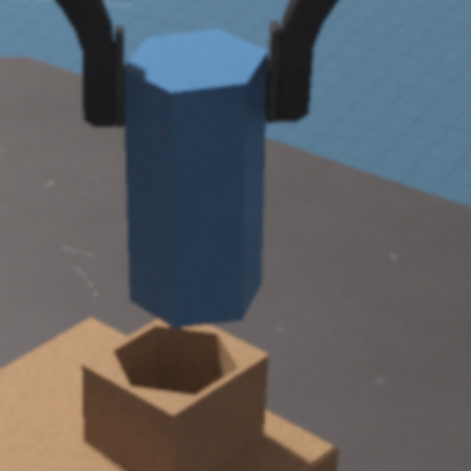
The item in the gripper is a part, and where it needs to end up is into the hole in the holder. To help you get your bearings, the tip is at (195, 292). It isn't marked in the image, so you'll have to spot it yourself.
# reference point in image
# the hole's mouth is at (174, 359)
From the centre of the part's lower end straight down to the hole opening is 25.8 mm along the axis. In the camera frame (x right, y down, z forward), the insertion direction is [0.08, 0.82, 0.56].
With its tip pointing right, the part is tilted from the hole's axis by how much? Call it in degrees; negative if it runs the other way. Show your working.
Tip at (195, 292)
50 mm back along its center line: (195, 104)
If it were straight, that would be at (200, 102)
The difference has a component of 5.1 px left
At about 4.61 px/mm, that's 5.1 / 4.61 = 1.1 mm
Its upper end leans asin(1.1 / 50) = 1° that way, so its tip points right
Answer: 1
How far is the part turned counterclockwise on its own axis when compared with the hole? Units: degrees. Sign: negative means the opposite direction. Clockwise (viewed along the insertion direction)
23
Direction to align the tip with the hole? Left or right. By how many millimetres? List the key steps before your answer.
Tip at (195, 292), hole at (174, 359)
Gap along the axis ≈ 25.8 mm
Pushed straight in, it lands at (193, 380)
Its miss has a component of 19.0 px right
Scale that way ≈ 4.08 px/mm
Offset = 19.0 / 4.08 = 4.7 mm
Answer: left, 4.7 mm
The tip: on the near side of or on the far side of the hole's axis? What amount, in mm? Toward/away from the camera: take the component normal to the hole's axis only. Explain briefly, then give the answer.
Tip at (195, 292), hole at (174, 359)
Gap along the axis ≈ 25.8 mm
Pushed straight in, it lands at (193, 380)
Its miss has a component of 20.2 px to the near side
Scale that way ≈ 2.34 px/mm
Offset = 20.2 / 2.34 = 8.6 mm
Answer: near side, 8.6 mm
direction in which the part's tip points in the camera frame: [0.11, 0.81, 0.57]
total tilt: 2°
